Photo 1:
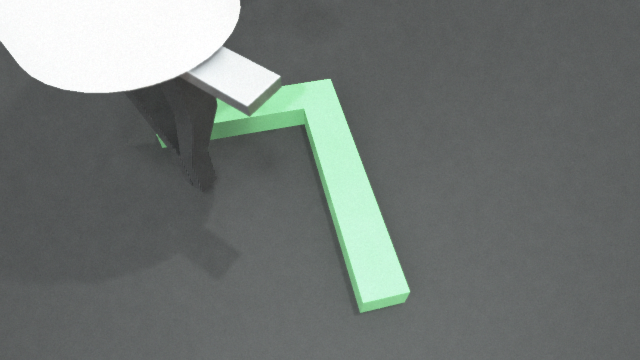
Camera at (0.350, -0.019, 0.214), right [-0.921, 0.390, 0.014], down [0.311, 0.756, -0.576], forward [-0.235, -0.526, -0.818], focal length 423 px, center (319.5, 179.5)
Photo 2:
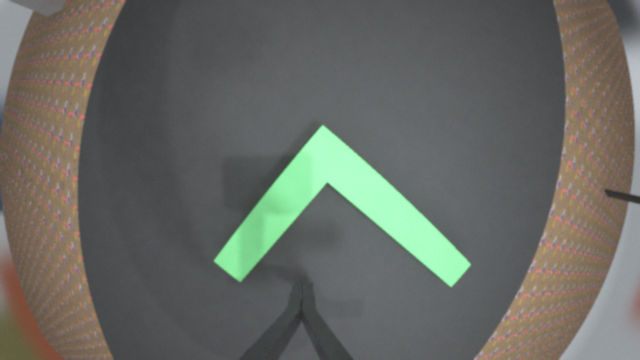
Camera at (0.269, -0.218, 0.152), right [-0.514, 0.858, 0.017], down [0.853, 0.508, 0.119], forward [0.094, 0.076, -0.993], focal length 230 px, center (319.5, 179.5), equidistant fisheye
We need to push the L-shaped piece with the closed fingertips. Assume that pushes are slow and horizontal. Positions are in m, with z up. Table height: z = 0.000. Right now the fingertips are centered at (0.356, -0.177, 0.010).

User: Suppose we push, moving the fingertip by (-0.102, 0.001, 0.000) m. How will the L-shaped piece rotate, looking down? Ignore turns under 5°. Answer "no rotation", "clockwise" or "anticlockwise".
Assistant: no rotation
